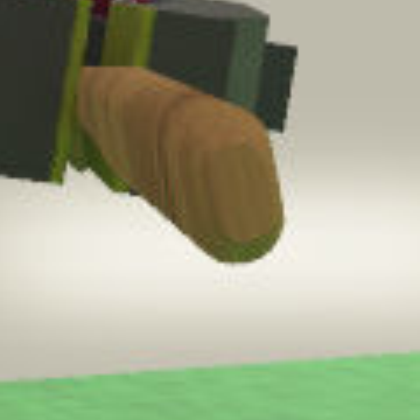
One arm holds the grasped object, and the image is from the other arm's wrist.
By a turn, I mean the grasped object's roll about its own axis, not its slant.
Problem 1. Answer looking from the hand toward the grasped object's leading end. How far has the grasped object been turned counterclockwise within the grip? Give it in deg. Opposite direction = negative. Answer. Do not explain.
-21
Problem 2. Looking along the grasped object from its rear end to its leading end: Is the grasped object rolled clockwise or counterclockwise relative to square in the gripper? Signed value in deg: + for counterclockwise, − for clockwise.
-21
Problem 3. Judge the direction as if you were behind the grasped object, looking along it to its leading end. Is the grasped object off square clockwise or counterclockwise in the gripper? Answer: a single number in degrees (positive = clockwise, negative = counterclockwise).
21
